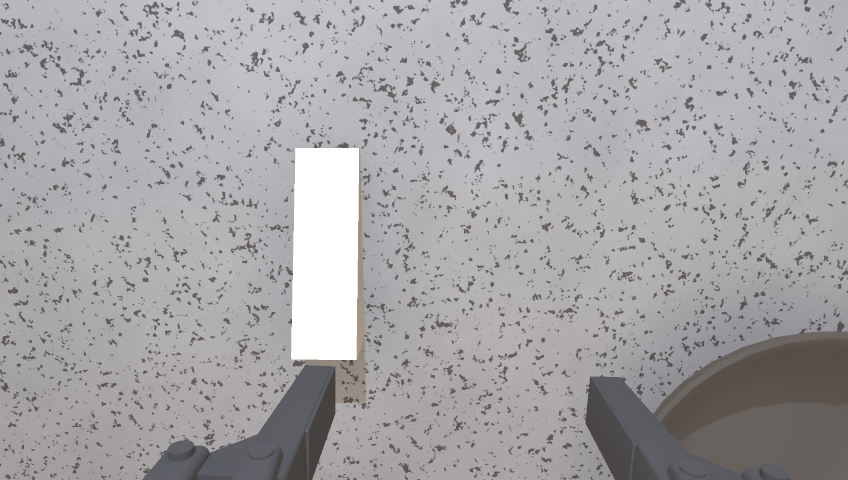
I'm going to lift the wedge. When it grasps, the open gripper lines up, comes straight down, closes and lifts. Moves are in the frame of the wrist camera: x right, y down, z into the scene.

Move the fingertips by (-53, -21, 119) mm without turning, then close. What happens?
It's held firmly, and lifts cleanly.
